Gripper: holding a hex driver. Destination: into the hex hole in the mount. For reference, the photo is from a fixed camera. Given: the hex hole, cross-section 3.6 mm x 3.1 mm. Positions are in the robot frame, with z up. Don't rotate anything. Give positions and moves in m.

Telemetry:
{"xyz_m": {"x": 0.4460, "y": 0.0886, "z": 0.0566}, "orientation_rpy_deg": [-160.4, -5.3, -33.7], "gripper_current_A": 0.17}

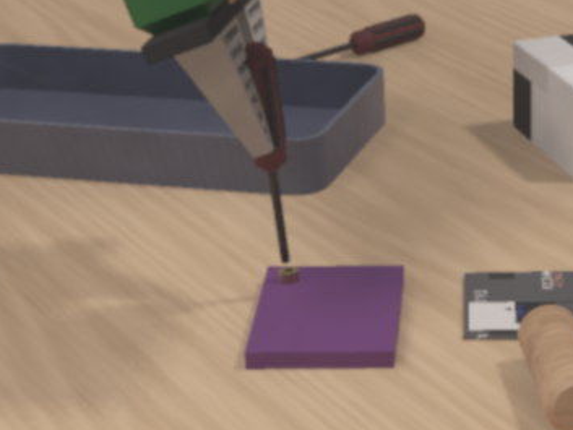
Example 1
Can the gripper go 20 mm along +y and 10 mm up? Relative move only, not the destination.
{"x": 0.0000, "y": 0.0200, "z": 0.0100}
